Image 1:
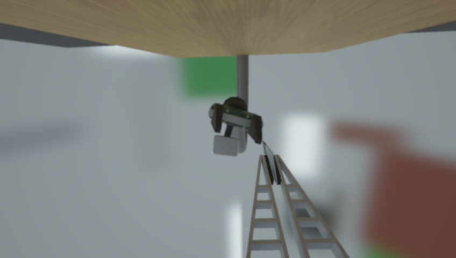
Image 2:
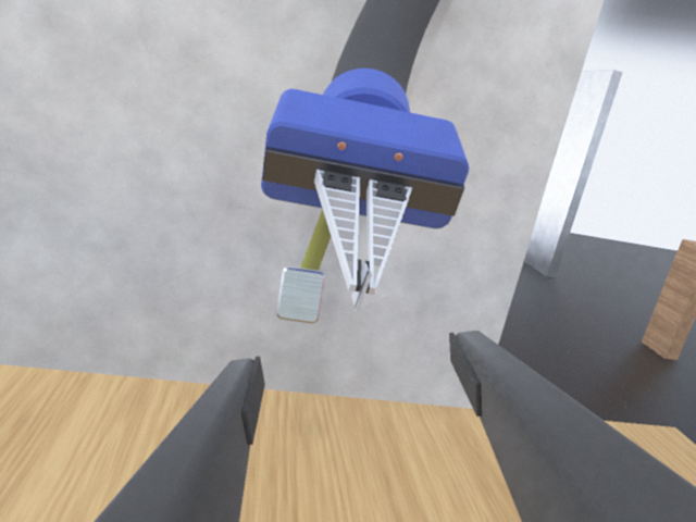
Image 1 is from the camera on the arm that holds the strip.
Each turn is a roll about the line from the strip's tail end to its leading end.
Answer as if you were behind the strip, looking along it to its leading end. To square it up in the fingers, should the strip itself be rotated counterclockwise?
No
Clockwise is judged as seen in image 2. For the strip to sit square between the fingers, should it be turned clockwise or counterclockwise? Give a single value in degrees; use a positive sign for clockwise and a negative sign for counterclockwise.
-8.7
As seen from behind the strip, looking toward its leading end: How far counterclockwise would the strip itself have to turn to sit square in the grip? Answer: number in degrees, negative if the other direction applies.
-8.7
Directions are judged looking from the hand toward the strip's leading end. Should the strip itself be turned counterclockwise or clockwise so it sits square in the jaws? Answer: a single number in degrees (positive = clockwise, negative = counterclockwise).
8.7
